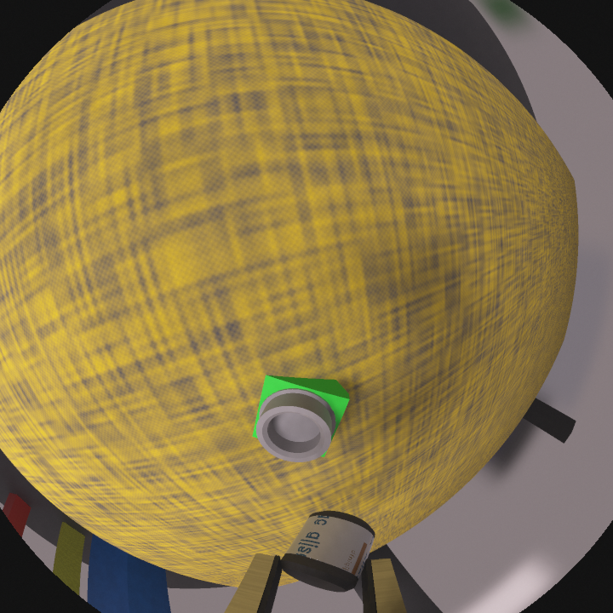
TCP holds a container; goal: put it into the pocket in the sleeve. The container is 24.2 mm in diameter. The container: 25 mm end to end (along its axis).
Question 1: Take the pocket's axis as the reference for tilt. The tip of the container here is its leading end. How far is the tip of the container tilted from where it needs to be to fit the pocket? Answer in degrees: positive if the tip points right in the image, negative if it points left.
+19°
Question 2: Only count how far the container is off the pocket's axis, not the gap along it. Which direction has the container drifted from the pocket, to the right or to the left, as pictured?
It has drifted to the right.
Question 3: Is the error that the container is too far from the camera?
Yes
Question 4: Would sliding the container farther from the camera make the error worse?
Yes
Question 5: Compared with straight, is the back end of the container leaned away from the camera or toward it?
Away from the camera
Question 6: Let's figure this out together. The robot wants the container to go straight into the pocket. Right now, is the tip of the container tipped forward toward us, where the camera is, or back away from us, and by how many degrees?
Forward toward us, 5 degrees.
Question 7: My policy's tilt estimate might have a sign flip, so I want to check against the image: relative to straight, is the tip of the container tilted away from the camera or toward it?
The tip is tilted toward the camera.
